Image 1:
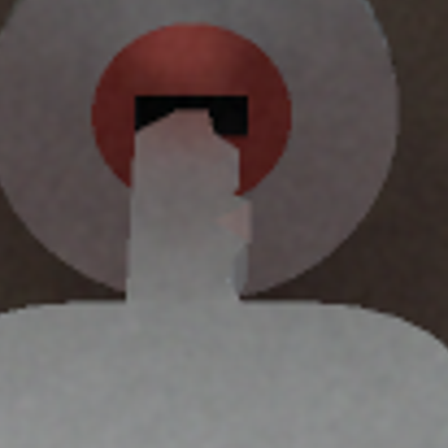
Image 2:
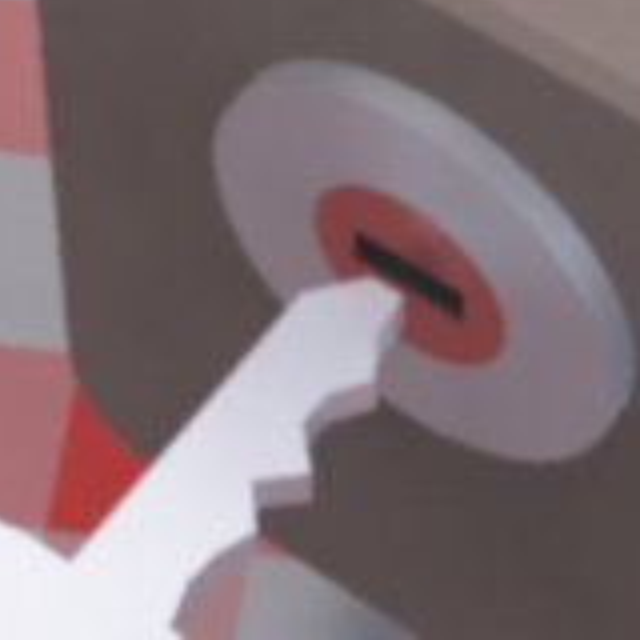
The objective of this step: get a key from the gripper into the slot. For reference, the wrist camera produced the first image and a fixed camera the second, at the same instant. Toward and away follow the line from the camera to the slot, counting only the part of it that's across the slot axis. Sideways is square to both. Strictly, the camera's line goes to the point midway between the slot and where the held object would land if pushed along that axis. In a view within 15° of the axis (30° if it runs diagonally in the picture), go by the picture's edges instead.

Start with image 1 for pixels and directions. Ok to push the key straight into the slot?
Yes. It's lined up and straight, so push it straight in.
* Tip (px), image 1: [191, 130]
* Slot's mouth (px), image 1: [191, 116]
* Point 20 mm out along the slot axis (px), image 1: [191, 274]
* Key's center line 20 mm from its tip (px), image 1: [192, 297]
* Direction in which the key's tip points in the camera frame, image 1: [0.00, -0.25, 0.97]
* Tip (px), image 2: [387, 300]
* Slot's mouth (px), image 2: [408, 275]
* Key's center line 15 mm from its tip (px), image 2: [222, 497]
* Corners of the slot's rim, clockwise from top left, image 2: [354, 227], [463, 292], [463, 324], [355, 258]
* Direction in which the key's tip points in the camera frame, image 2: [0.58, -0.55, 0.60]
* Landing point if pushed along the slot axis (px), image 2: [408, 275]
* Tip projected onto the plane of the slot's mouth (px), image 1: [191, 116]
